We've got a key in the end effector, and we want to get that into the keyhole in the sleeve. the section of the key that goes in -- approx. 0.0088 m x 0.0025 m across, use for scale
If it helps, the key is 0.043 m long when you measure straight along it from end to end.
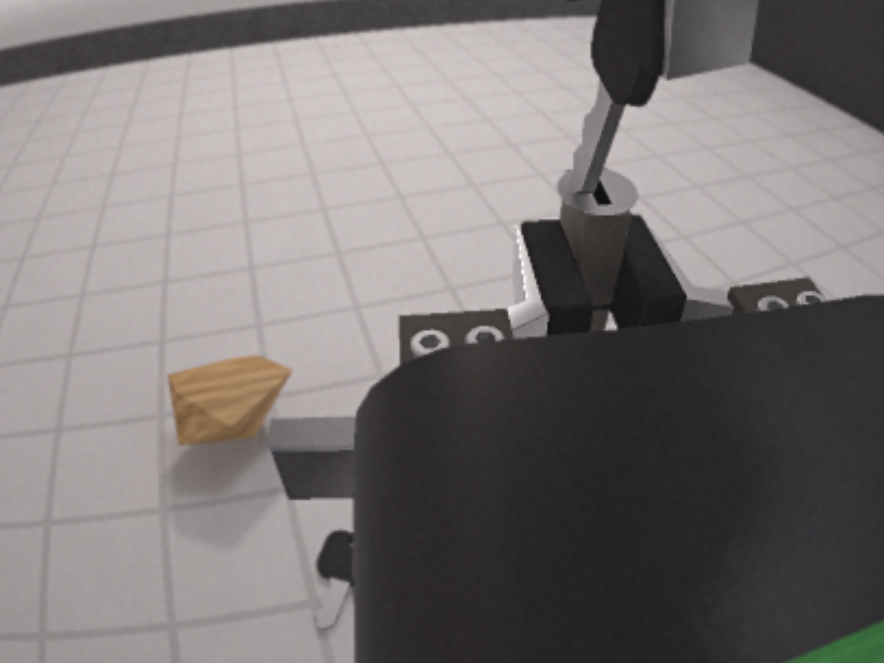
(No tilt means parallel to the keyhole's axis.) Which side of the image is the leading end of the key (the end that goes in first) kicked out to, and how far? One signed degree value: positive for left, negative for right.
9°
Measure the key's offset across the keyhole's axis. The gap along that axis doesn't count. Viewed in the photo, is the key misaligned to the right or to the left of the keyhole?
Left
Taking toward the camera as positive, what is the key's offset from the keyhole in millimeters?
1.4 mm
